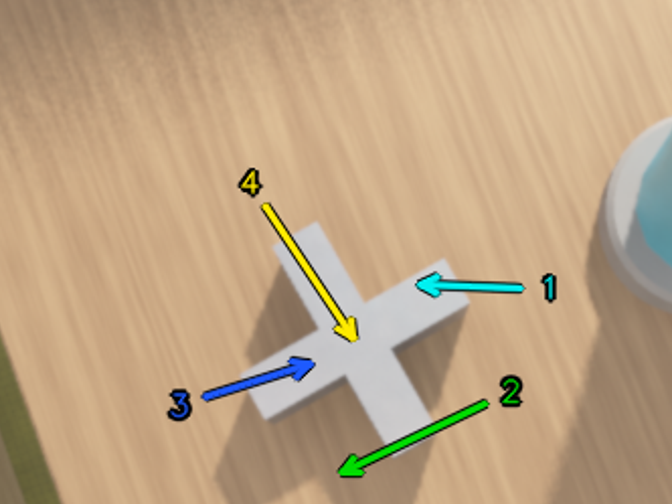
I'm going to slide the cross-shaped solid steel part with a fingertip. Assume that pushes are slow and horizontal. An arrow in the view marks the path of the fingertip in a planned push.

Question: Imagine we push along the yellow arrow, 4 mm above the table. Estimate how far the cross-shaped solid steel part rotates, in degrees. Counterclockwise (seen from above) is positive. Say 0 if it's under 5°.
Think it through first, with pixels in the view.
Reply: The push goes from [265, 206] to [353, 337].
In the view, it goes mostly down.
The center of mass is at [356, 344].
The push's line passes through the center of mass.
Pushing down, through the center of mass, slides it with almost no turn.
Answer: 0
